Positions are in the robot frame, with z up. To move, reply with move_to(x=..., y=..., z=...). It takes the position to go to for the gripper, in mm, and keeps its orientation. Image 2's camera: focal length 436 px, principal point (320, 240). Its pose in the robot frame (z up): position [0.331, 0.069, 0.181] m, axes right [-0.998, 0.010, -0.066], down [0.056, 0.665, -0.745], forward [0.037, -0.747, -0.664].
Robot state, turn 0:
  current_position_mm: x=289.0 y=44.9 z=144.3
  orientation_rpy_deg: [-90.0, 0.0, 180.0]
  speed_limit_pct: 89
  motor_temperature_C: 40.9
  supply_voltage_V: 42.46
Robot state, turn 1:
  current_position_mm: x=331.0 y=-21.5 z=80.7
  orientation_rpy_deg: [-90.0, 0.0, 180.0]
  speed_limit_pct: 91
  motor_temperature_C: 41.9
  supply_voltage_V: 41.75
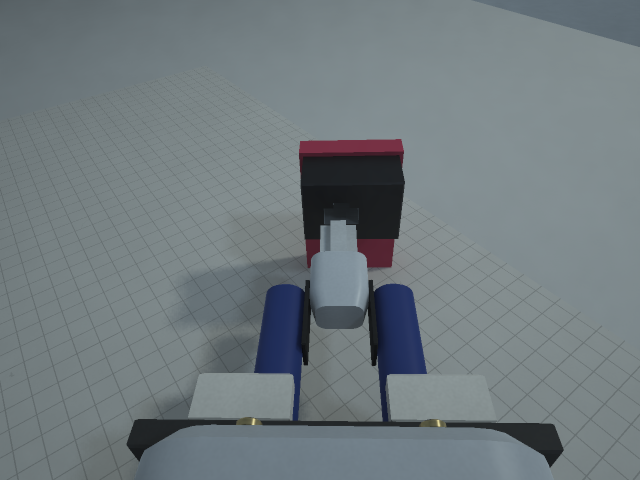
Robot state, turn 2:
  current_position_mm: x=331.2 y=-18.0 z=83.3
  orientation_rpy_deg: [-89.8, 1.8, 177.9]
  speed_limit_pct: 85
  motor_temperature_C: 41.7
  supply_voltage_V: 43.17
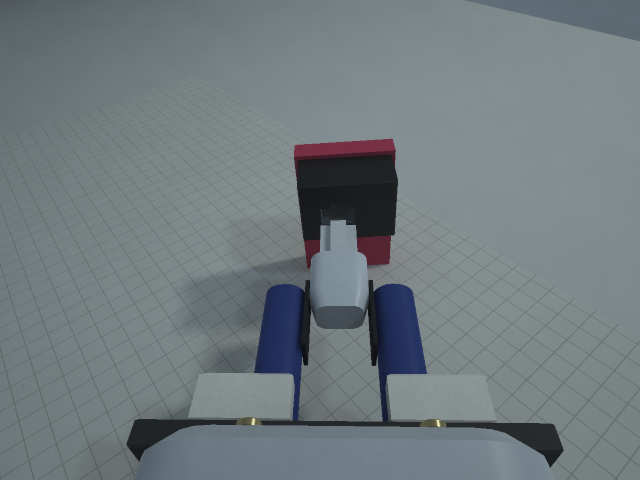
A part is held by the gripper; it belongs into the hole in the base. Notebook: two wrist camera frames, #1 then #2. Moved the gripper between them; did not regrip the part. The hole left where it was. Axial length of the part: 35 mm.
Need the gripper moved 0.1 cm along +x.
move_to(x=332.2, y=-18.0, z=83.3)
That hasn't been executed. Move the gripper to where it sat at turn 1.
move_to(x=331.0, y=-21.5, z=80.7)
